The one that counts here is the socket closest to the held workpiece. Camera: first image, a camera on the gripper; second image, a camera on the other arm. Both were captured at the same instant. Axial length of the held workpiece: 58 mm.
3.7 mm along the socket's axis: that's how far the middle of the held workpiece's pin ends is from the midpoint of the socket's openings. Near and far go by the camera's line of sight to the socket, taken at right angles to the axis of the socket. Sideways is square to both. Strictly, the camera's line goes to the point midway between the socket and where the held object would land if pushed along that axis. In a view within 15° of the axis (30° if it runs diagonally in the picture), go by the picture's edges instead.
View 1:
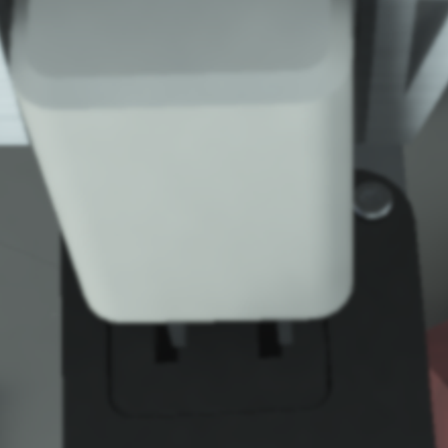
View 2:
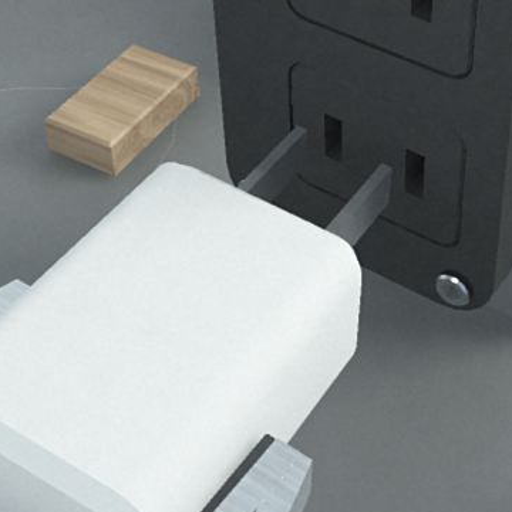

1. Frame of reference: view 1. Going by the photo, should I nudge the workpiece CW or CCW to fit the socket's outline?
Nudge it 3° CCW.
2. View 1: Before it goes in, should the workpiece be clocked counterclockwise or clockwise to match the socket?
counterclockwise
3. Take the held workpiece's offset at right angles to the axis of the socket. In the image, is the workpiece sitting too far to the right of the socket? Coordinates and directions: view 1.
Yes
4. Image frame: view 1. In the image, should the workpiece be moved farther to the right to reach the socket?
No
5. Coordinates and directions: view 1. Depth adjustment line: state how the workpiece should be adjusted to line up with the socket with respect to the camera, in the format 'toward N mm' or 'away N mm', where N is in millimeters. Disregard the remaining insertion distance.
away 1 mm
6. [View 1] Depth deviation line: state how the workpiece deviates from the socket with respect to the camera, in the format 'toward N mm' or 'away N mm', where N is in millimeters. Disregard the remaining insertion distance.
toward 1 mm
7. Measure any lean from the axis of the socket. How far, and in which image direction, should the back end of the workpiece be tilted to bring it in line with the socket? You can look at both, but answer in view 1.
2° to the right
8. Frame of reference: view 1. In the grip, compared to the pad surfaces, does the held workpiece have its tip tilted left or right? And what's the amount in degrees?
3° right
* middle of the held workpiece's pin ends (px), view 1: (233, 322)
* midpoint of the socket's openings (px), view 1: (217, 332)
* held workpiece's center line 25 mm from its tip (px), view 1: (214, 207)
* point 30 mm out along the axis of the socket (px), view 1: (204, 193)
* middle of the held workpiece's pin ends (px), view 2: (344, 162)
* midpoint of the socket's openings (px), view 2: (373, 156)
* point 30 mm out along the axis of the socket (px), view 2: (231, 304)
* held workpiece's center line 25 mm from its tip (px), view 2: (231, 288)
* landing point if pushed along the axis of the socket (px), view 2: (360, 145)
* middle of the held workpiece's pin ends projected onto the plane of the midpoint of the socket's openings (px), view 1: (234, 337)
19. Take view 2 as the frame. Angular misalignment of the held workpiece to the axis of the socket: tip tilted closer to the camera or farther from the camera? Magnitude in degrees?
1° farther
